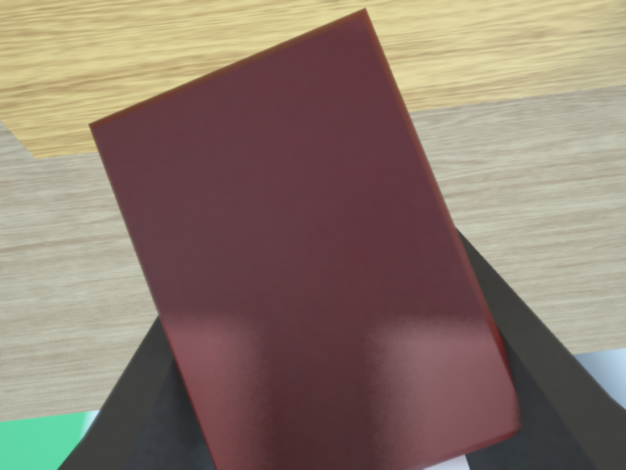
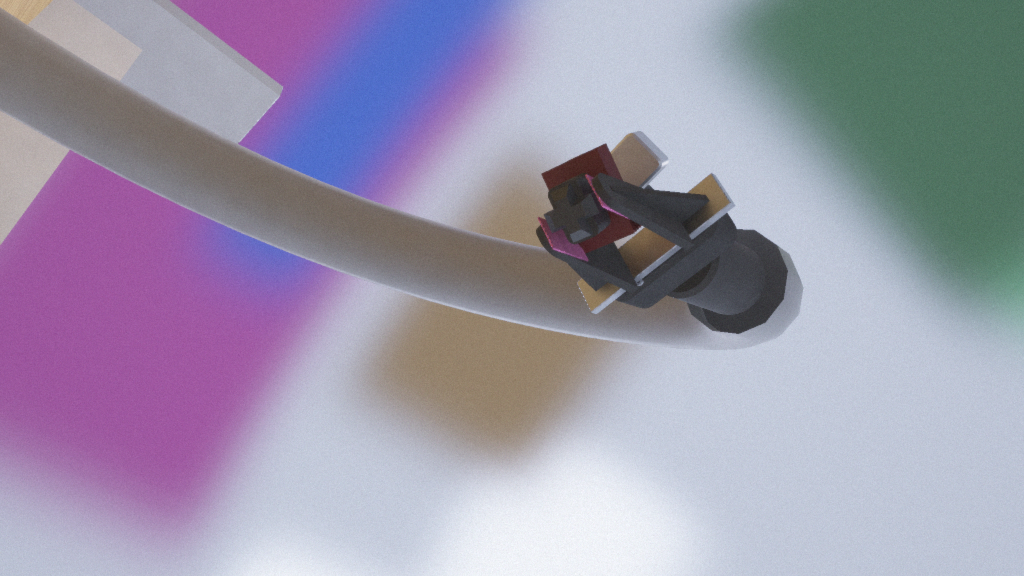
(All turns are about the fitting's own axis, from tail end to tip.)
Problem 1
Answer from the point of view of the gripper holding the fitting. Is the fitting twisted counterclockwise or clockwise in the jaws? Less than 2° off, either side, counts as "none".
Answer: counterclockwise
